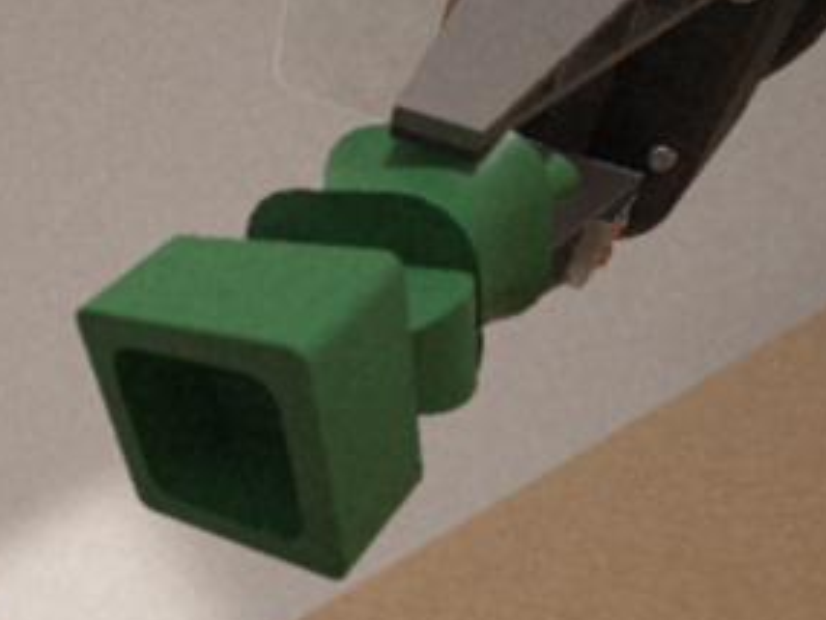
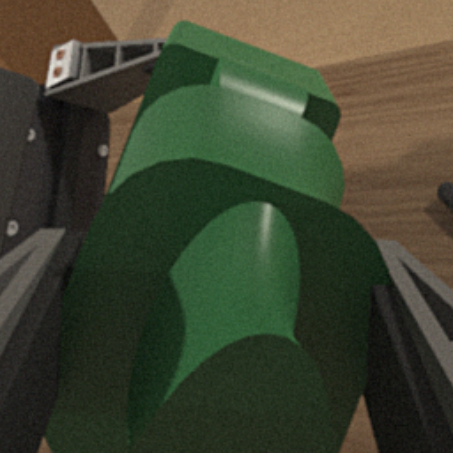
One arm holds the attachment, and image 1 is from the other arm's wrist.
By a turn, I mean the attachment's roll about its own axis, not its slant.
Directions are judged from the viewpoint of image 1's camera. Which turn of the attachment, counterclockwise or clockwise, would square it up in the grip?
clockwise
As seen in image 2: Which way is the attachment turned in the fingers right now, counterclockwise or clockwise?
clockwise
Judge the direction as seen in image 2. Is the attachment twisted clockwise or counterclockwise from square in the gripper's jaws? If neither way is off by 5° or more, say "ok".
clockwise
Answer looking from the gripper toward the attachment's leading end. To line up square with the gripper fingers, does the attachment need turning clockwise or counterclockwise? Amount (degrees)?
19° counterclockwise
